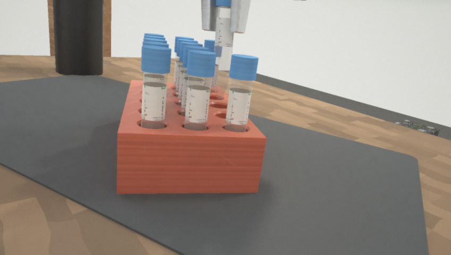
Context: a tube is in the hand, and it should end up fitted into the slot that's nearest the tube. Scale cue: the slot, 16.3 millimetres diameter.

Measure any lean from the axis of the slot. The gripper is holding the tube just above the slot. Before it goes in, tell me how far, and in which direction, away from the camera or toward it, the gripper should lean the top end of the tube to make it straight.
4 degrees, toward the camera
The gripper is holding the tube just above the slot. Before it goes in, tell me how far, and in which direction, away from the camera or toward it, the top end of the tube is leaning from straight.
4 degrees, away from the camera
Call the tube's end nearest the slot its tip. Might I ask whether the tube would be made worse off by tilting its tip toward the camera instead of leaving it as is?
Yes
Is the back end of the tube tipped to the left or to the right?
left
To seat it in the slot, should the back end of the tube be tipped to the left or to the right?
right
